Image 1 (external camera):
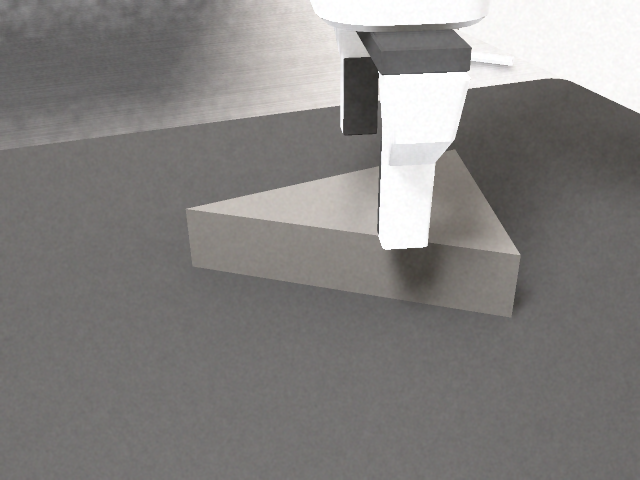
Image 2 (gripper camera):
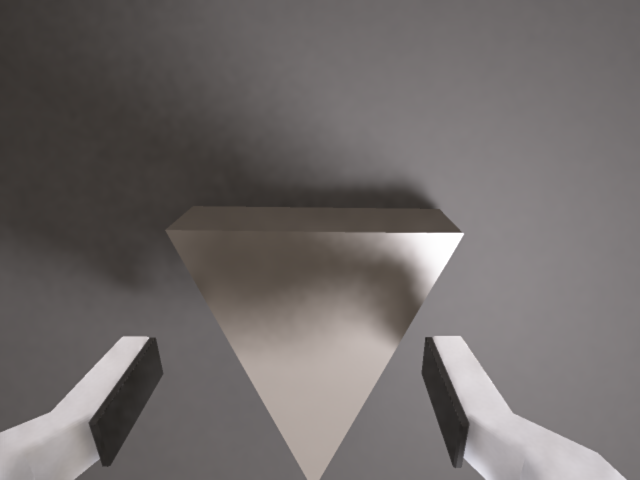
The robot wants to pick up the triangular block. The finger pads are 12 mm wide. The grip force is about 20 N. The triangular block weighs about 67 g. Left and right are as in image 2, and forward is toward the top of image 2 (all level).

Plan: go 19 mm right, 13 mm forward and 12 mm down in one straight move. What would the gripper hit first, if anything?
The triangular block
